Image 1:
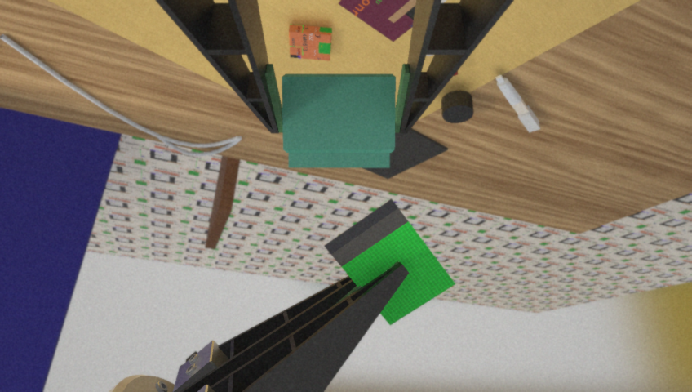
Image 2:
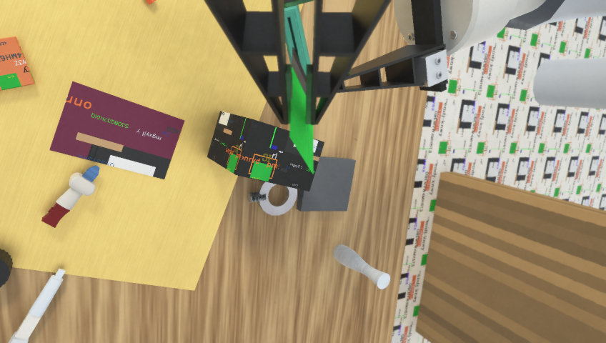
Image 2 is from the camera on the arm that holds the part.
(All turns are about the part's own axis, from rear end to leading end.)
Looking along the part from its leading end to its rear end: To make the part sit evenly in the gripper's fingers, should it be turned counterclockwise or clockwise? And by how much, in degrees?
17.0 deg counterclockwise
